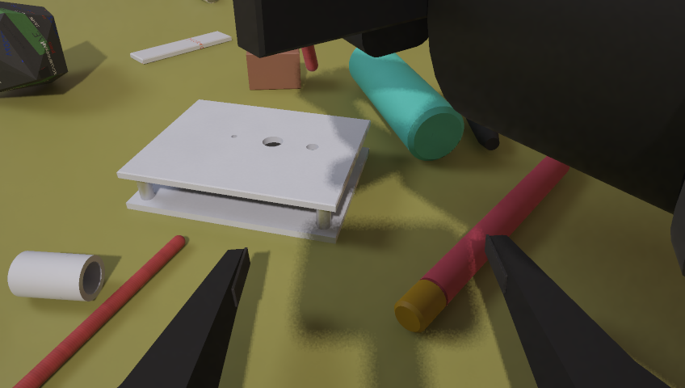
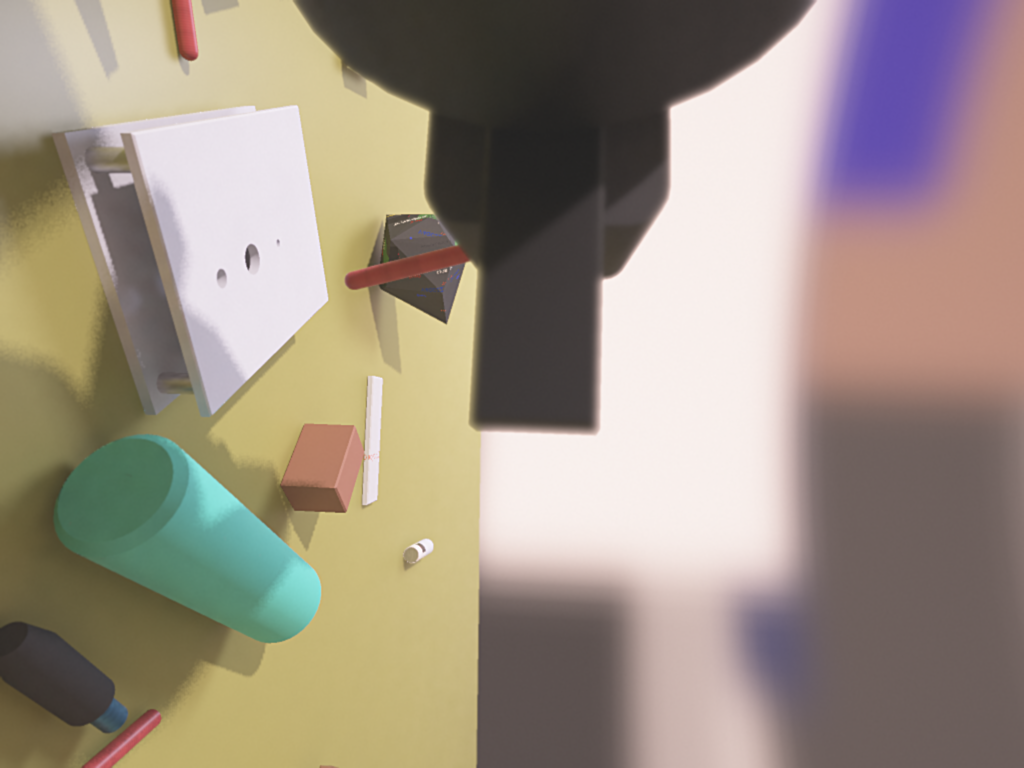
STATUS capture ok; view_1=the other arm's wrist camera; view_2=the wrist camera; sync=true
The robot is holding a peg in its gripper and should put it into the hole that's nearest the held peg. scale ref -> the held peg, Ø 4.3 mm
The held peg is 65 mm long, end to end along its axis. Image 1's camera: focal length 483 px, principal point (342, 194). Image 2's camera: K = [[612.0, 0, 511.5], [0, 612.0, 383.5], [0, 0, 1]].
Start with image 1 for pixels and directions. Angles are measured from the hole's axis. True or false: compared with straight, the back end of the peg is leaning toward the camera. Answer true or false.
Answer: true
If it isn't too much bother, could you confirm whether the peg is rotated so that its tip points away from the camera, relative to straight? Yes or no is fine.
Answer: Yes
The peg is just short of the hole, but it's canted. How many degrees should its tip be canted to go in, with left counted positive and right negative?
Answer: +11°
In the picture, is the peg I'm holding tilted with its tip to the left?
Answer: No
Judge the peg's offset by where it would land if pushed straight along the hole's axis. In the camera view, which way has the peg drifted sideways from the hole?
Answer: To the right
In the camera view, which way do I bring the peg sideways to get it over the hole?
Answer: To the left
